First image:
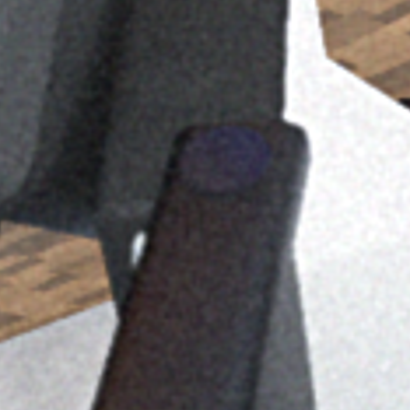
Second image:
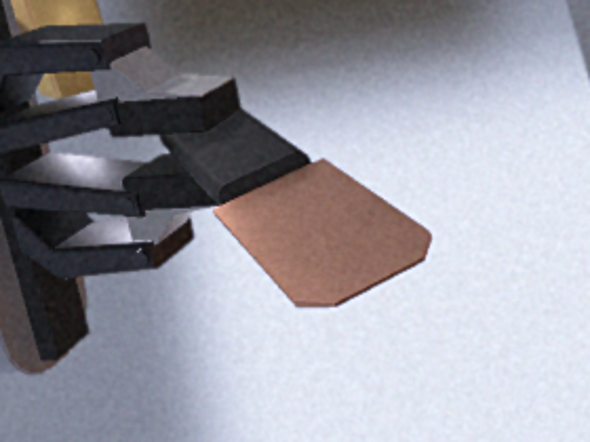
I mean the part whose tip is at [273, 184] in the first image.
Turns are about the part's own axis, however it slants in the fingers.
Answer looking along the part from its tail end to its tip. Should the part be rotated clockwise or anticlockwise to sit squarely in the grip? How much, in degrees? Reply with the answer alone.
Anticlockwise, 11°
